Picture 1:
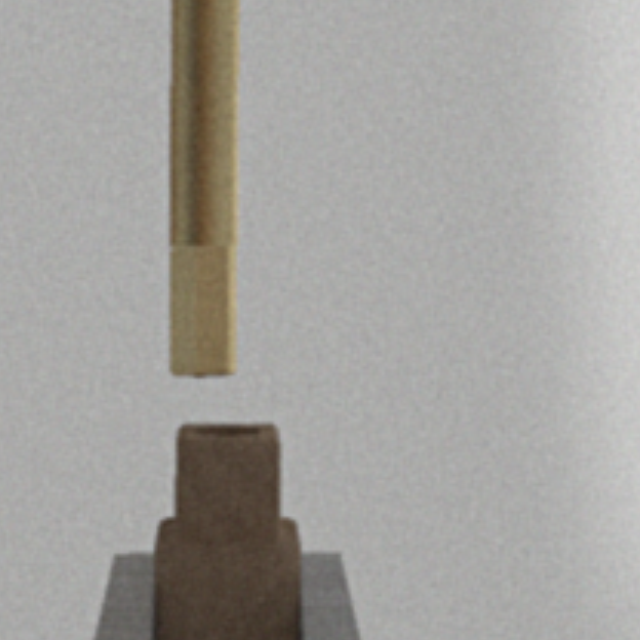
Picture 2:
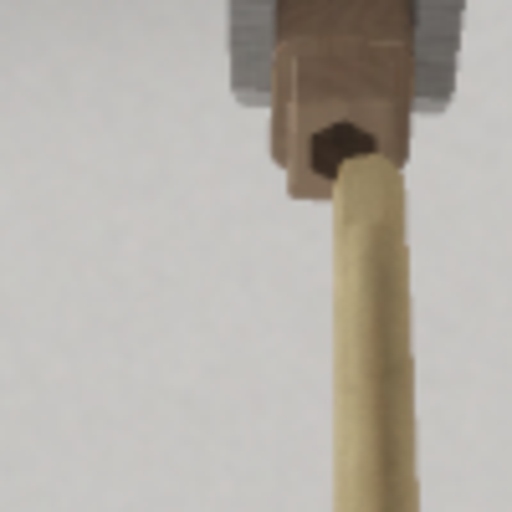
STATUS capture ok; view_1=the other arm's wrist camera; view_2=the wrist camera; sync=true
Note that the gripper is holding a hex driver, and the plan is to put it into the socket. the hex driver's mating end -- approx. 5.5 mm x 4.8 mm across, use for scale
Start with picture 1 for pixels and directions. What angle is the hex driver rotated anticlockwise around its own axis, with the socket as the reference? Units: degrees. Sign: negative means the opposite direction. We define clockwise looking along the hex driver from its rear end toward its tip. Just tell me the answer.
-13
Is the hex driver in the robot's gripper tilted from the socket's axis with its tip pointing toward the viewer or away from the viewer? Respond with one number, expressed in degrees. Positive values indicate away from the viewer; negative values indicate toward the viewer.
-4
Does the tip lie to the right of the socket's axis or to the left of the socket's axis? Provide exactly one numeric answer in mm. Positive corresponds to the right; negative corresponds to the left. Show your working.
Tip at (203, 376), socket at (228, 431)
Gap along the axis ≈ 4.2 mm
Pushed straight in, it lands at (203, 431)
Its miss has a component of 24.9 px to the left
Scale that way ≈ 12.85 px/mm
Offset = 24.9 / 12.85 = 1.9 mm
=> -1.9
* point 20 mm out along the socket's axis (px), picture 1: (228, 173)
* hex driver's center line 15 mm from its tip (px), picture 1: (204, 182)
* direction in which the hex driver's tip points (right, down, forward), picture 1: [0.00, 0.99, -0.14]
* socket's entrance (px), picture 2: (342, 153)
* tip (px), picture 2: (369, 180)
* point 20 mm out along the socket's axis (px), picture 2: (344, 285)
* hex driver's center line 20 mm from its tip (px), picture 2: (372, 333)
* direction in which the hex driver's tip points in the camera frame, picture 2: [-0.04, -0.55, 0.84]
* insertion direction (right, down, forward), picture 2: [-0.04, -0.49, 0.87]
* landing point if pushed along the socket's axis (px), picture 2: (368, 154)
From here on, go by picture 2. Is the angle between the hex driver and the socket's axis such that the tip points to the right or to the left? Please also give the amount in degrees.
0°
